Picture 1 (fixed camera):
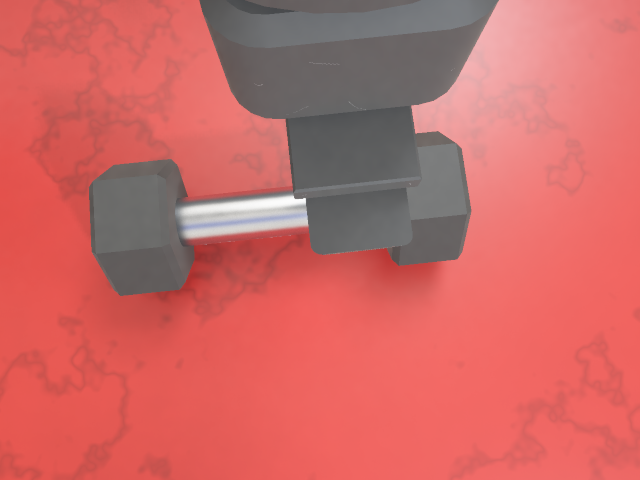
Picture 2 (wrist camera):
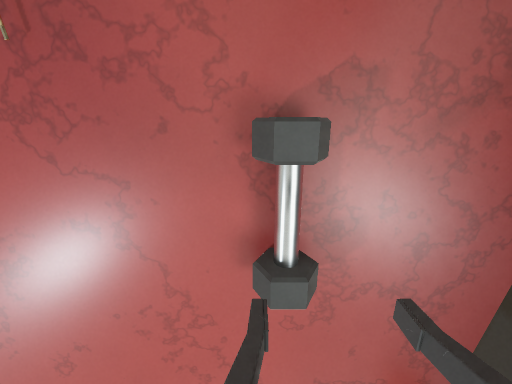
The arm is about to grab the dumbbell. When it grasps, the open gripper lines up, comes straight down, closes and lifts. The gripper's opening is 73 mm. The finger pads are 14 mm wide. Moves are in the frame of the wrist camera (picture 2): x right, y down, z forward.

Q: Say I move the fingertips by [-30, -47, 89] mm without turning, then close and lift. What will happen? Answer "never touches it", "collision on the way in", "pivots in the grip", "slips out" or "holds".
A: holds
